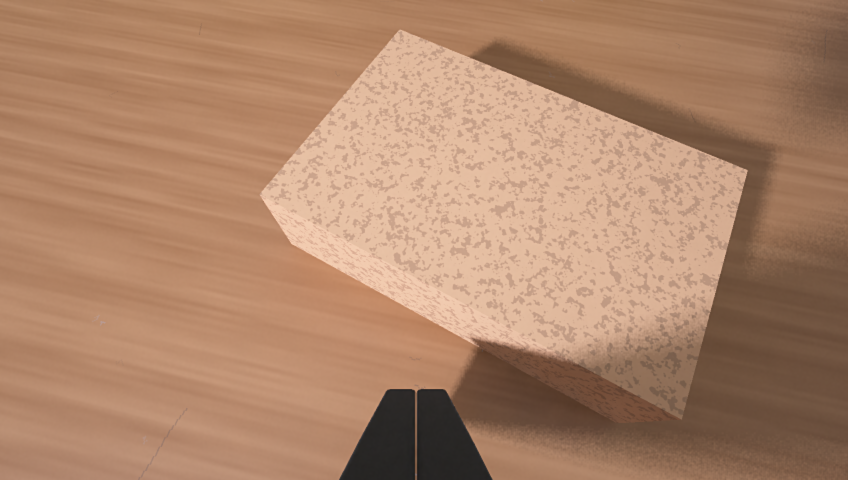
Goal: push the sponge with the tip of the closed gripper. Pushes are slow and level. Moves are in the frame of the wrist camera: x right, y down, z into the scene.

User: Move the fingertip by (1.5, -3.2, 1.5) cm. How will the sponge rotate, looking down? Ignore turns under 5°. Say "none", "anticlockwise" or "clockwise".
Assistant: none

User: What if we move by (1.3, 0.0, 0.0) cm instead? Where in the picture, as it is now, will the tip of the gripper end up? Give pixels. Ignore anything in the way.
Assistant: (479, 420)
